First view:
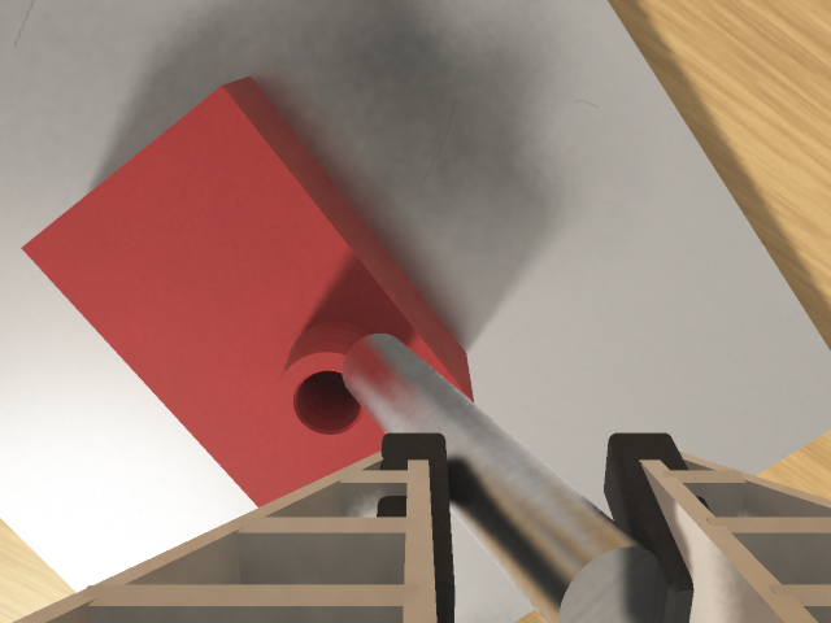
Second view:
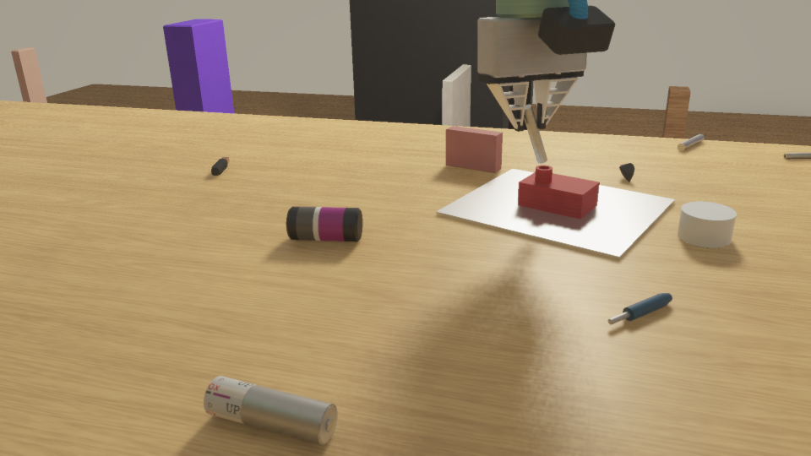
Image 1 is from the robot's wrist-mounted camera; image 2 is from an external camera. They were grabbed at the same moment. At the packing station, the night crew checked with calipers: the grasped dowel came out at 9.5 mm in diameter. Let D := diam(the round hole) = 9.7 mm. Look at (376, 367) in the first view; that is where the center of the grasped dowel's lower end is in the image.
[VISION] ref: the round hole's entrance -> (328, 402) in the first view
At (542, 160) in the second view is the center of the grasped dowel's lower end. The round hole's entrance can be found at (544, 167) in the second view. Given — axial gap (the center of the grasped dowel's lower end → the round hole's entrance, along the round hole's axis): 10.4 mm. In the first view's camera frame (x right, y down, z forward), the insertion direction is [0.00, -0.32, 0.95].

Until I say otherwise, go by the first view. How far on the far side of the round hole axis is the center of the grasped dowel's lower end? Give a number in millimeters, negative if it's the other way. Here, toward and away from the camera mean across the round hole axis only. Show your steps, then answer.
The first view: leading end at (376, 367), round hole at (328, 402)
The second view: leading end at (542, 160), round hole at (544, 167)
Let g be the gap along the axis, d the offset away from the first view's camera, and s the offset to the right in the first view
s ≈ 5.7 mm
In the first view it looks -5.7 mm out along the axis: 0.42 g + 0.91 d - 0.05 s = -5.7
In the second view it looks 6.2 mm out along the axis: 0.95 g + 0.29 d - 0.1 s = 6.2
Solving: g = 10.4 mm, d = -10.8 mm
Answer: -10.8

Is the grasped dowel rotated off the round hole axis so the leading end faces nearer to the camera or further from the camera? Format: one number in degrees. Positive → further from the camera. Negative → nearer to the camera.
6
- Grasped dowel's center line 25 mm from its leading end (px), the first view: (452, 443)
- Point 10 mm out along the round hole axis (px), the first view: (322, 432)
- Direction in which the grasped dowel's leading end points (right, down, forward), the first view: [-0.36, -0.26, 0.89]
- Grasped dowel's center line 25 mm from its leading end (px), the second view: (535, 137)
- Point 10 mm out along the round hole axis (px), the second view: (544, 157)
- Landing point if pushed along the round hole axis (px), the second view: (541, 171)
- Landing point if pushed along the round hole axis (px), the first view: (379, 340)
